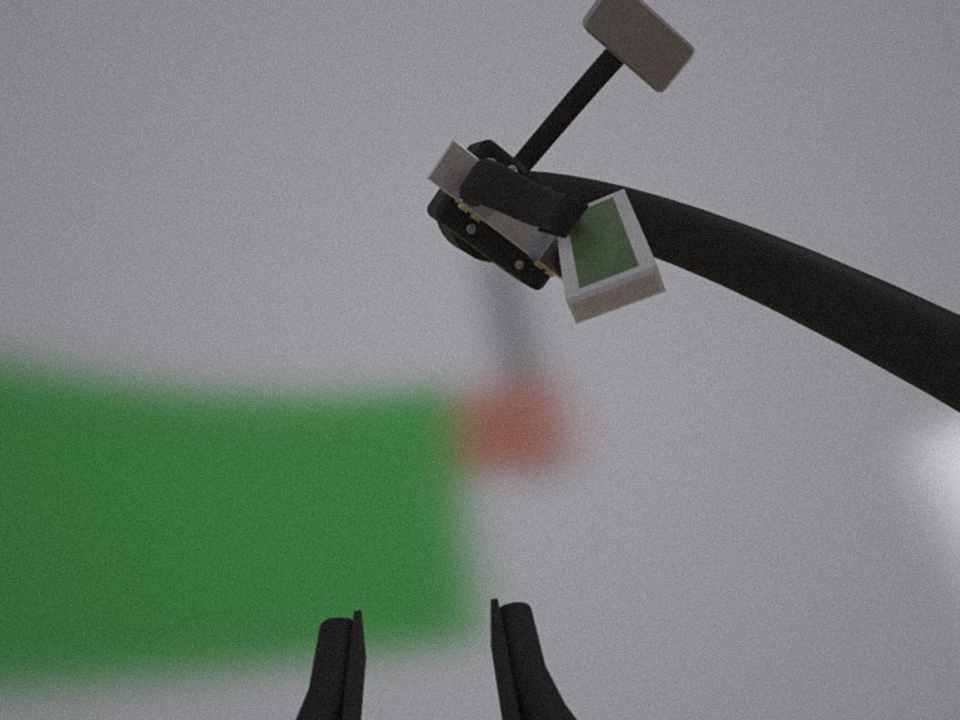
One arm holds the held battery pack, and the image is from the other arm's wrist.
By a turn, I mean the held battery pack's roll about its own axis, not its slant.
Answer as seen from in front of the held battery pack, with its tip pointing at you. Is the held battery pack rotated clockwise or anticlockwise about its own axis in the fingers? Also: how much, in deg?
27° clockwise

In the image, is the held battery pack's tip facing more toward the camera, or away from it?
Toward
